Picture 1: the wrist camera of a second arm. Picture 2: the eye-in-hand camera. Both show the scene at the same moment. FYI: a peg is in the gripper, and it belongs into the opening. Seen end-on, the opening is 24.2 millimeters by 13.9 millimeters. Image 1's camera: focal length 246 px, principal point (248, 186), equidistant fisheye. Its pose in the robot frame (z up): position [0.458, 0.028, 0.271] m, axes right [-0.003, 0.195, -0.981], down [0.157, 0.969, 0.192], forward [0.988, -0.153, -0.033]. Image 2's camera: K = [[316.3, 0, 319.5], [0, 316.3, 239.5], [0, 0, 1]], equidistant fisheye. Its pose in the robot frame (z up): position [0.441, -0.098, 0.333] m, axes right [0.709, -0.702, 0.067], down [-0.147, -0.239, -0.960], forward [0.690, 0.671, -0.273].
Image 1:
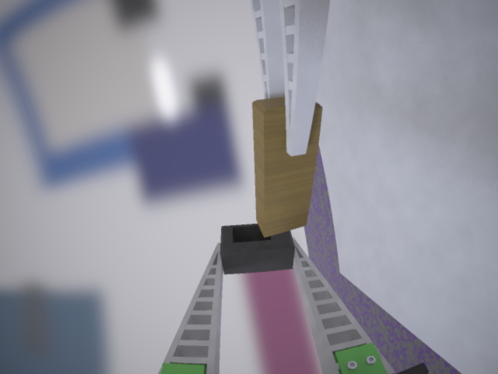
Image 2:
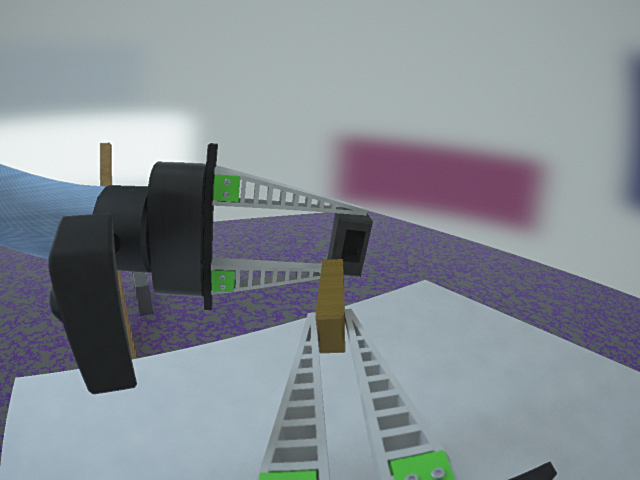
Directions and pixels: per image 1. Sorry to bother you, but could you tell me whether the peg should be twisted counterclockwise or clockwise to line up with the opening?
Clockwise

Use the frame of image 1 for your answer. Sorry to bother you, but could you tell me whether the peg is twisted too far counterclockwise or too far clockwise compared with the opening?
Counterclockwise

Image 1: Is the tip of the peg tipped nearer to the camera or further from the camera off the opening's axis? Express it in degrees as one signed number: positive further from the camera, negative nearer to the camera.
6.6

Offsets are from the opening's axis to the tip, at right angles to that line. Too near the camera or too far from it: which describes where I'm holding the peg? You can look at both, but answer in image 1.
Too near the camera.

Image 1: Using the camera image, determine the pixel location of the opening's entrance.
(252, 233)

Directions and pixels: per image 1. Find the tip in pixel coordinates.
(281, 224)

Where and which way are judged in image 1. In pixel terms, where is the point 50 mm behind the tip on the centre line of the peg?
(285, 139)

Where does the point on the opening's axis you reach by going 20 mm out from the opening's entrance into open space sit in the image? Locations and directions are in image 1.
(250, 207)

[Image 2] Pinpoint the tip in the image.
(333, 274)

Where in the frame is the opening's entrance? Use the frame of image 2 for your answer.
(353, 246)

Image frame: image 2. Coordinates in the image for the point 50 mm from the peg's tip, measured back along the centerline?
(331, 317)

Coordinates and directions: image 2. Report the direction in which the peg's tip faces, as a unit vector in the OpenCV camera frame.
[0.06, -0.35, 0.93]

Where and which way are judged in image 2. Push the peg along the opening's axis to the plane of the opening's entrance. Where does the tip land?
(331, 263)

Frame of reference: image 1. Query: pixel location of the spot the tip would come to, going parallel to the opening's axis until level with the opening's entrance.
(280, 246)

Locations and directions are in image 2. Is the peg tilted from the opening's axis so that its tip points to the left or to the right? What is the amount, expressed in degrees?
Right, 6.1°

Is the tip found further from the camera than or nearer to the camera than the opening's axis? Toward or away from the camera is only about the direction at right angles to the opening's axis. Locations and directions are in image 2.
Further
